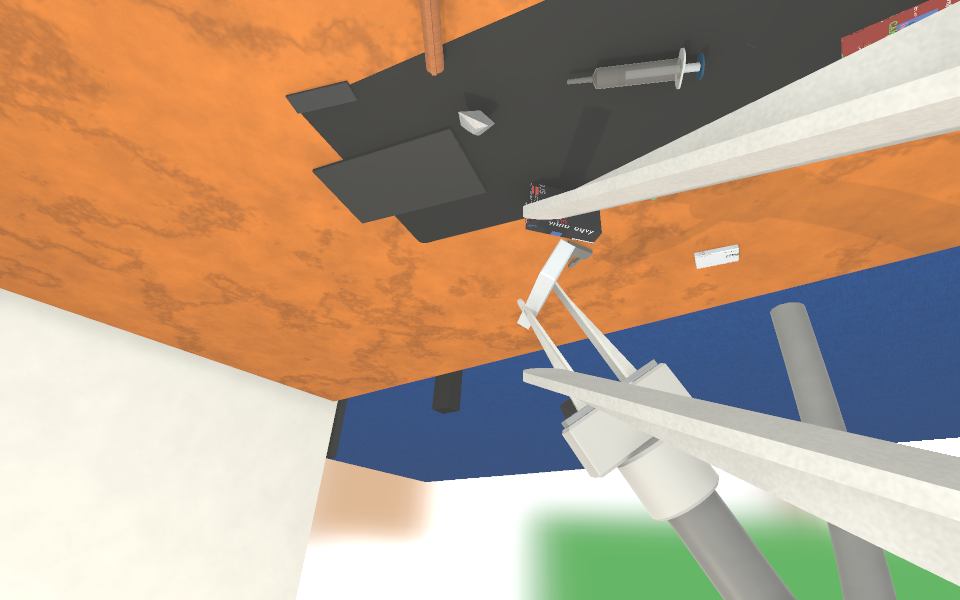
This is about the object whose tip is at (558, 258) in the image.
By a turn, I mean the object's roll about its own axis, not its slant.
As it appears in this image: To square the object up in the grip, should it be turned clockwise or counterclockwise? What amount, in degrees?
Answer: 26° clockwise
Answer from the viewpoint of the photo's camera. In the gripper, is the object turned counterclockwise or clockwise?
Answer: counterclockwise
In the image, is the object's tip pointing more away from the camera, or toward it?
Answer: toward
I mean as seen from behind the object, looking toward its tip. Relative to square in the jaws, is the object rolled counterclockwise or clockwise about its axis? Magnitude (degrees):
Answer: 26° clockwise
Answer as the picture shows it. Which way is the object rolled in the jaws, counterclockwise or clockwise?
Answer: counterclockwise
